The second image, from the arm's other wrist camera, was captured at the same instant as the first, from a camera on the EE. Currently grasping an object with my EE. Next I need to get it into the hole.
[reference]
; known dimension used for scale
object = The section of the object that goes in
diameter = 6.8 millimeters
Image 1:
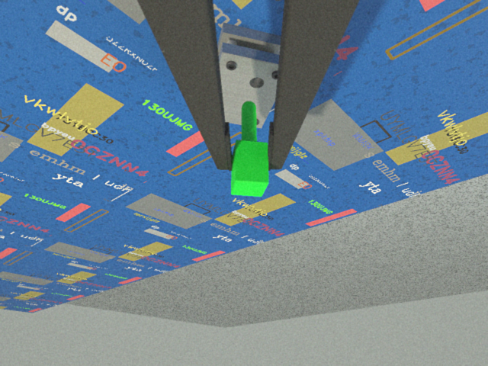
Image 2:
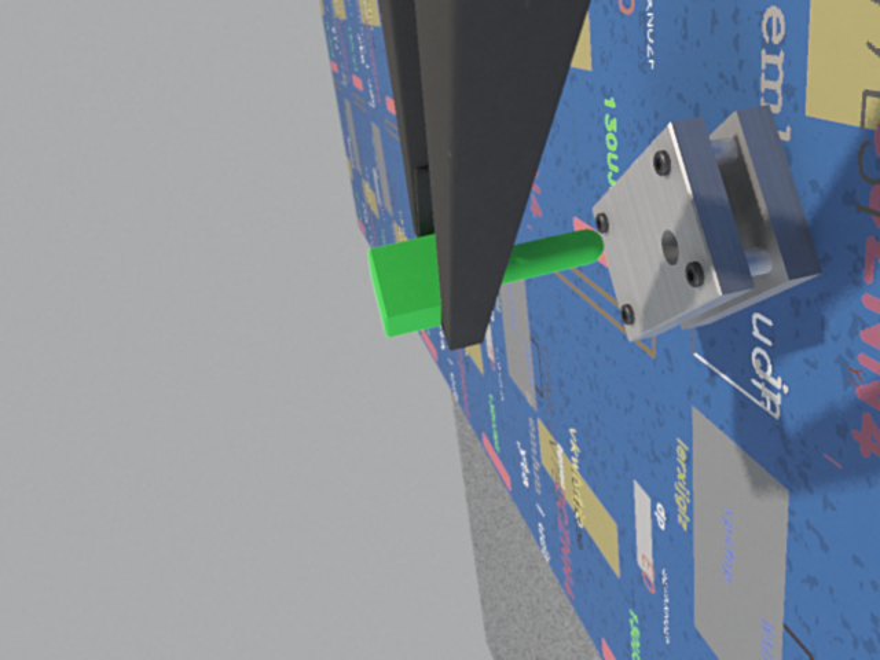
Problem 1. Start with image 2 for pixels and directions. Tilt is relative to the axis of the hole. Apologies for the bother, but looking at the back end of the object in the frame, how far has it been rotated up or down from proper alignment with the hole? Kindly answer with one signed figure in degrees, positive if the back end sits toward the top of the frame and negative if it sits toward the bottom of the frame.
-2°
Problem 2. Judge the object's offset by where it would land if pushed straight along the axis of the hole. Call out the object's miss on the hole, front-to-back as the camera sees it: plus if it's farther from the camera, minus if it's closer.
+1.5 mm
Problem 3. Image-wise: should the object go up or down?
Down
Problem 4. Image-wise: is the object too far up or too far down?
Too far up
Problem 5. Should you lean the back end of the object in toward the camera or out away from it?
toward
